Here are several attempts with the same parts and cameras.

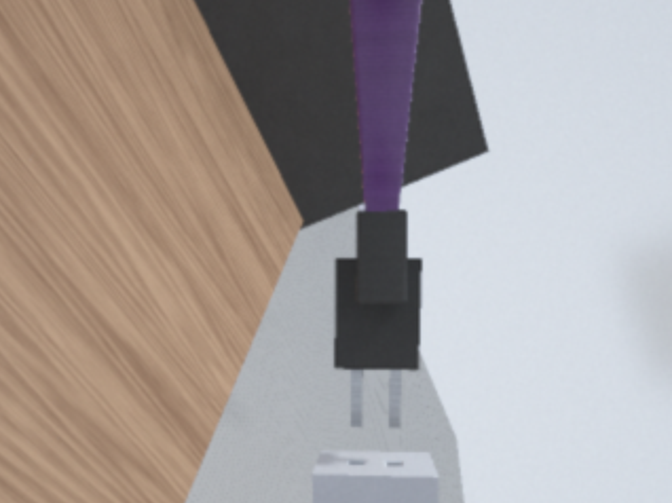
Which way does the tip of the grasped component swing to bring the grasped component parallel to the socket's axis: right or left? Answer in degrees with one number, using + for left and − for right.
0
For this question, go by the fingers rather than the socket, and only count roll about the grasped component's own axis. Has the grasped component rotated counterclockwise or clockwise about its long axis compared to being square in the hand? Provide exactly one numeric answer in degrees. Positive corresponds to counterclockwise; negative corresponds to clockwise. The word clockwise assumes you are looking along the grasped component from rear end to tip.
0
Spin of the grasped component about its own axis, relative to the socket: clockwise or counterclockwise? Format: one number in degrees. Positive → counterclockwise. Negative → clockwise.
0
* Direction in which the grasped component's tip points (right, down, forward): [-0.01, 0.99, 0.13]

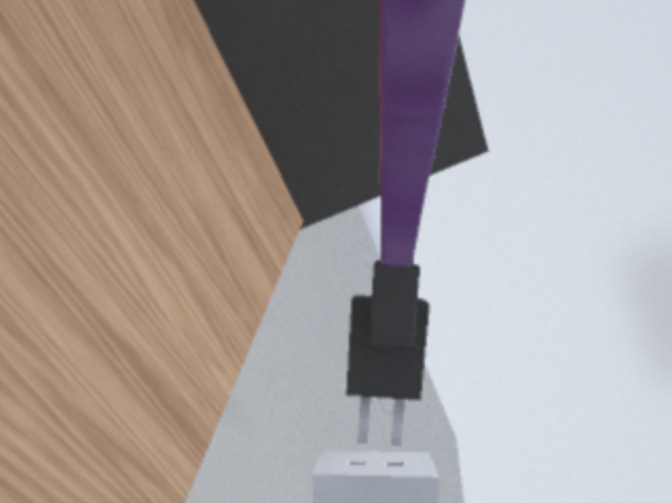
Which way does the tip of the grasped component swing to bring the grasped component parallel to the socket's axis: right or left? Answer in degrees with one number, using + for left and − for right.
-3
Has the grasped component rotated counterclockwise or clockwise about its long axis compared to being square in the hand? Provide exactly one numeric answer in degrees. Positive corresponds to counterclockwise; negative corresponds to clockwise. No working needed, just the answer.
0
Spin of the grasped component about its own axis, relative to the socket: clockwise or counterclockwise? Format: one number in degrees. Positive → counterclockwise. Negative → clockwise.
0
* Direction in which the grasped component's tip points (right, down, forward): [-0.05, 0.97, 0.25]
